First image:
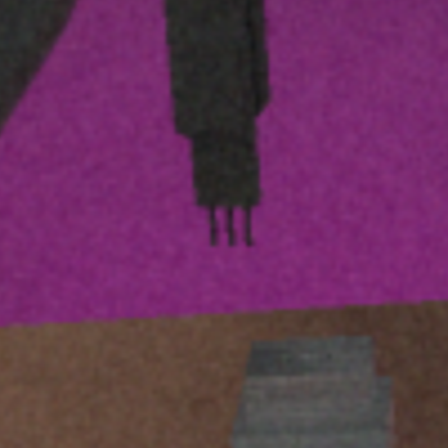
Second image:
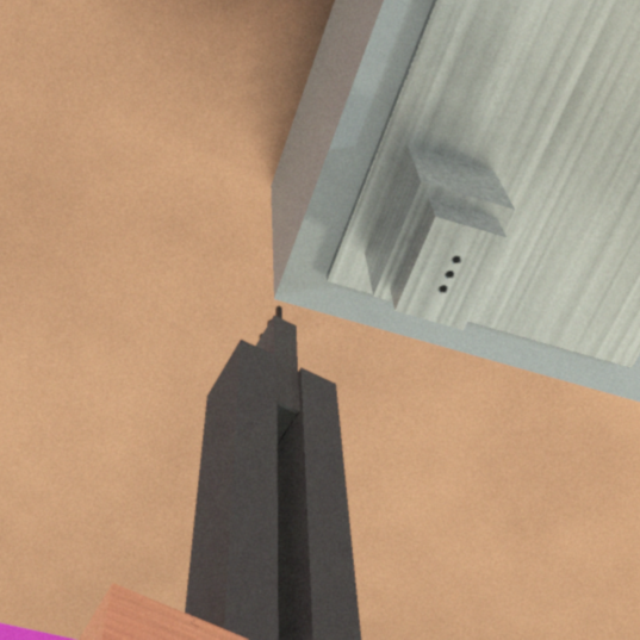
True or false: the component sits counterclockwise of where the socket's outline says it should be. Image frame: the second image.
False.
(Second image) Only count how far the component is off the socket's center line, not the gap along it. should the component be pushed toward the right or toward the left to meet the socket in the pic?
toward the right
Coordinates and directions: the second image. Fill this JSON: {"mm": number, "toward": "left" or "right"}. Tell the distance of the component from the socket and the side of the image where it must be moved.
{"mm": 26.9, "toward": "right"}
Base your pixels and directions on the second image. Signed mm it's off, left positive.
26.9 mm
